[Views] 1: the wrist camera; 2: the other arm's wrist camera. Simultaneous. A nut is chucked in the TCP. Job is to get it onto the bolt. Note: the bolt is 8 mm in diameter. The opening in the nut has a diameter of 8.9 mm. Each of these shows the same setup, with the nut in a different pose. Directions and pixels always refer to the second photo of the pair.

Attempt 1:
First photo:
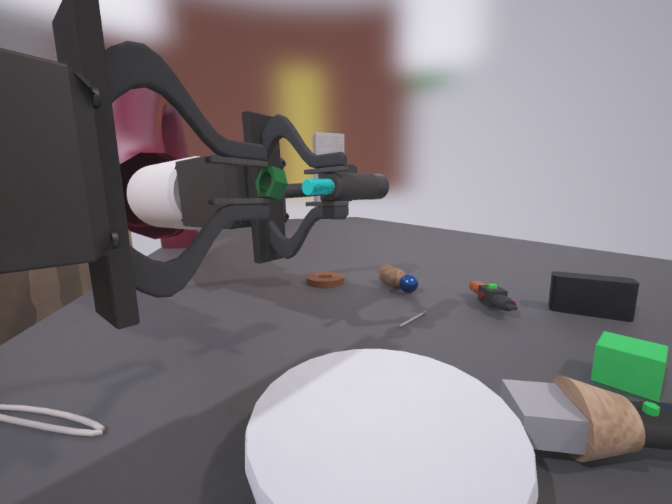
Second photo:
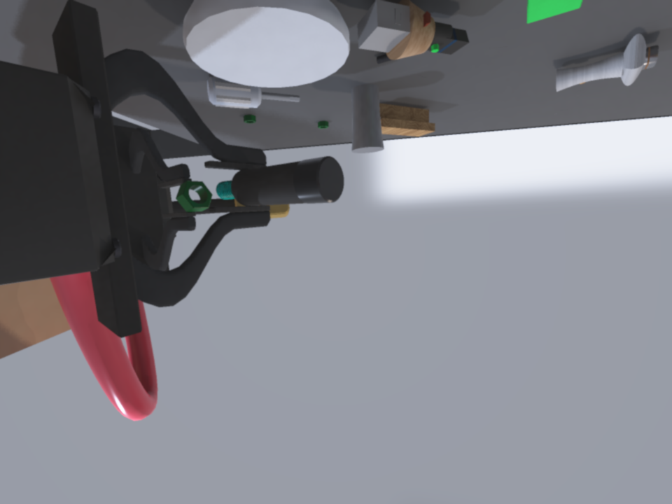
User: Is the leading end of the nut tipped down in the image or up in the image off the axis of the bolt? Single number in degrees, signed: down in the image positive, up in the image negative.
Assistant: -13
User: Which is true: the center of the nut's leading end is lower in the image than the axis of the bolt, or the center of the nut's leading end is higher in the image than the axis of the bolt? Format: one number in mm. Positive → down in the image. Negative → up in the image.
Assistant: +1
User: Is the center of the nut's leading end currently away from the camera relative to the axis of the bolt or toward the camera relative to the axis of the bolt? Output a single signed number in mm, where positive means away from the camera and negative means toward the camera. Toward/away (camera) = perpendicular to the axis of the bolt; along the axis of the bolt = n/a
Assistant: -4
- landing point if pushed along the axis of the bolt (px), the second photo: [216, 192]

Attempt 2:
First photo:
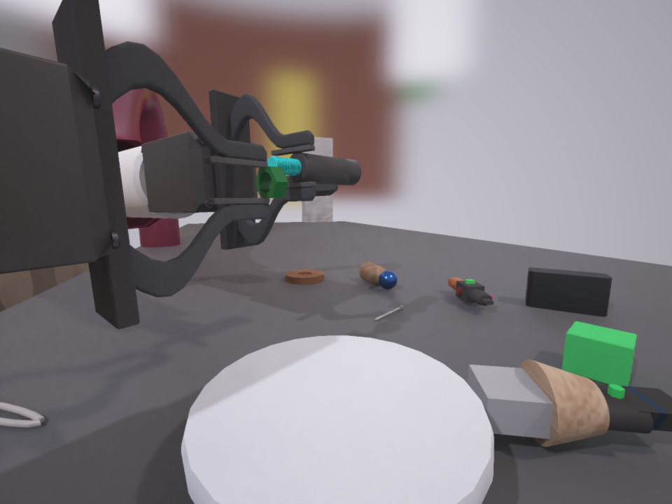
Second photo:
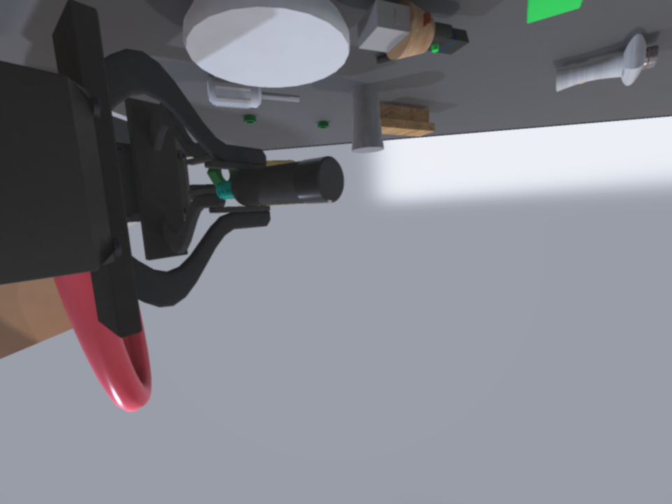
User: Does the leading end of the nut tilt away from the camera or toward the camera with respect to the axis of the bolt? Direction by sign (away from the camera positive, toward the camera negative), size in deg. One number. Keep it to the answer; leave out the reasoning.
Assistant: 0
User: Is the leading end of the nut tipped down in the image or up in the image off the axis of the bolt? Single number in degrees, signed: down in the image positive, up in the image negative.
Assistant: 0
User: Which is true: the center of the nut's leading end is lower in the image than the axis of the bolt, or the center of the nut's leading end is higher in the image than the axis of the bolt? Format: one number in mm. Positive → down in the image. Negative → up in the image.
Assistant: -7
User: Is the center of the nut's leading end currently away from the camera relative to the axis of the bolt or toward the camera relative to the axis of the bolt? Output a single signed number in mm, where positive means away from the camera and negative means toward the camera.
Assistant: +6
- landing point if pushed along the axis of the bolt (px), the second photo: [231, 172]

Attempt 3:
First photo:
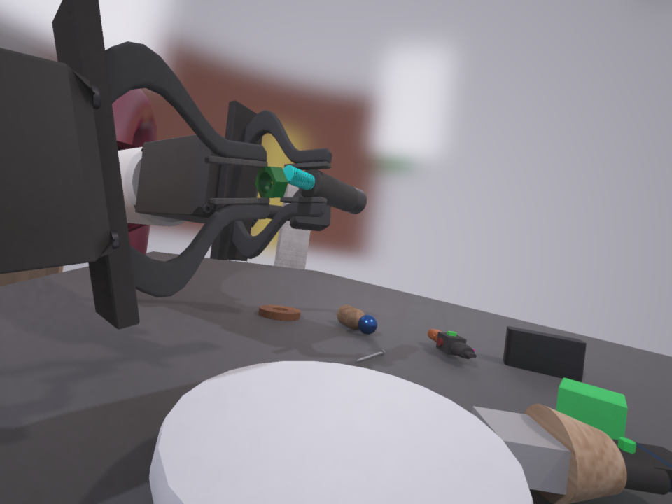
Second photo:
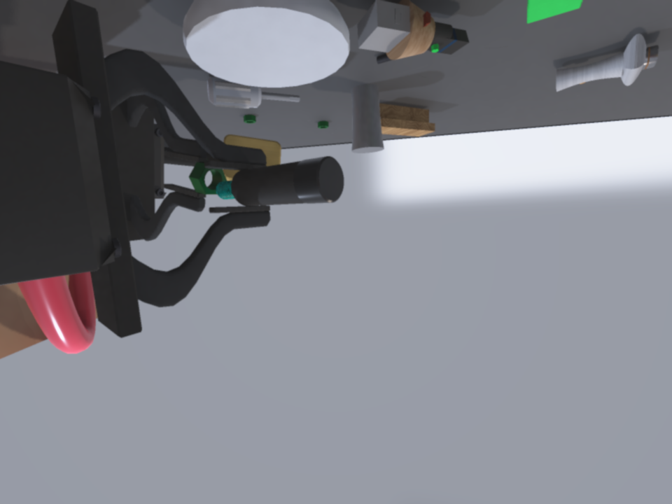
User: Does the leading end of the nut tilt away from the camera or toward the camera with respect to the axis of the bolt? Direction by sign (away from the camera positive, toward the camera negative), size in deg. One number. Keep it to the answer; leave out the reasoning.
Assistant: +3
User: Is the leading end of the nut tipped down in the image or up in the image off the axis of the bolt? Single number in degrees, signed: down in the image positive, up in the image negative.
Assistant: +13
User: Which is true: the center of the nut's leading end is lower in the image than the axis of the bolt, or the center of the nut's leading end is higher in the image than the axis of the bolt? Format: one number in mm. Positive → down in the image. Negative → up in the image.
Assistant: -5
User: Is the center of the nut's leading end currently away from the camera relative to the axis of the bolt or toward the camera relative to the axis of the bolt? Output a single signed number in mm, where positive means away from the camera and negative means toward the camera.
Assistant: -2
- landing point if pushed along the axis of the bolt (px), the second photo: [216, 179]

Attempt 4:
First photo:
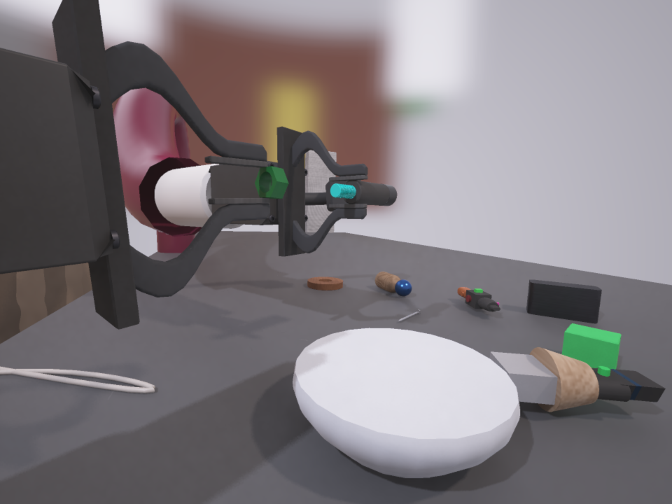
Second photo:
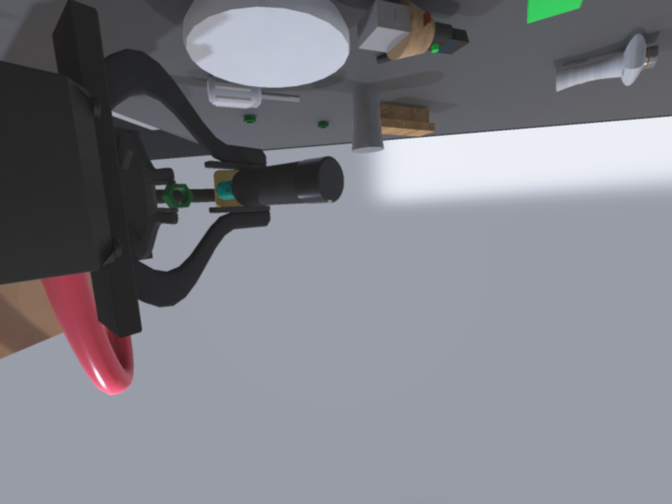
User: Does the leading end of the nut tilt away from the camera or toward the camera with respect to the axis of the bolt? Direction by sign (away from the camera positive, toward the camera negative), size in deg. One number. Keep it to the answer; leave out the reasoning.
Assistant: -1
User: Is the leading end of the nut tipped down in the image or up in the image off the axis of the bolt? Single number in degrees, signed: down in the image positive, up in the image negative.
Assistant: -3
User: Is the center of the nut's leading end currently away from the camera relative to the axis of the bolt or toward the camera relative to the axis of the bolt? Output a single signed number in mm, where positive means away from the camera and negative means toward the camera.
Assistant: +5
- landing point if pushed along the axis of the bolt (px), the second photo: [233, 190]

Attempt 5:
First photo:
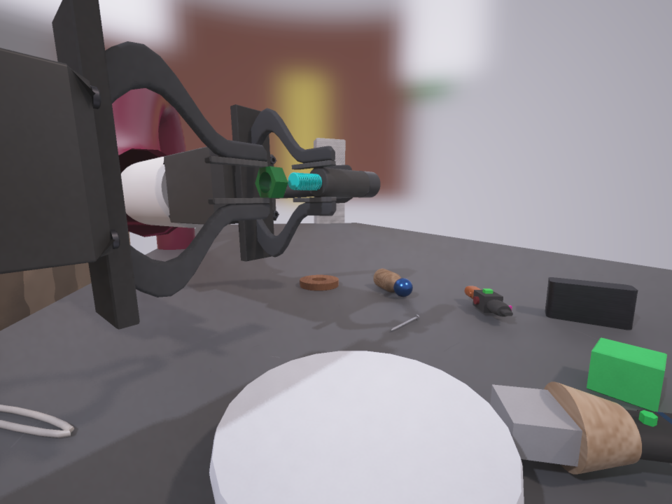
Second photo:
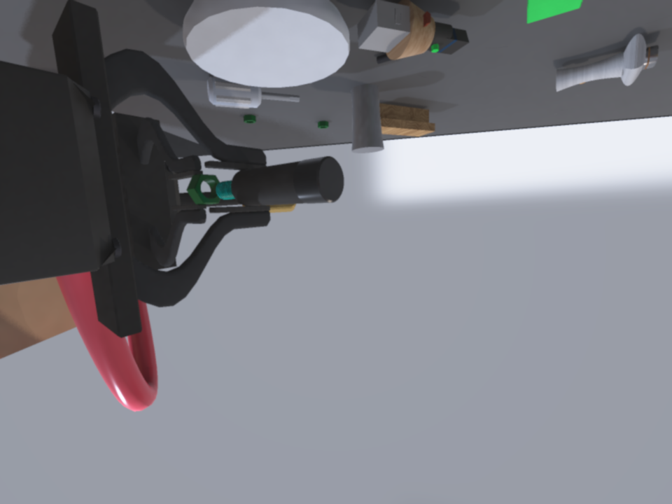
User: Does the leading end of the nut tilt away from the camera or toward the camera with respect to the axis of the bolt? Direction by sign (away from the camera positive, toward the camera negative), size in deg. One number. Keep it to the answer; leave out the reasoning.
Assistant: -1
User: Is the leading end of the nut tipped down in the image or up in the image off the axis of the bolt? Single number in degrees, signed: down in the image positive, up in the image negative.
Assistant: -1
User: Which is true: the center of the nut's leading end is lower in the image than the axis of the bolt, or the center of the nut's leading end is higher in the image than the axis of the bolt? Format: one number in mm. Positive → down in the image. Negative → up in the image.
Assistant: -1
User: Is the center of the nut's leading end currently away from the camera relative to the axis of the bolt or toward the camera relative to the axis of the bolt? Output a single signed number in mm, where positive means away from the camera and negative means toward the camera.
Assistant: -2
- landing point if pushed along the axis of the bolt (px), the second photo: [219, 187]
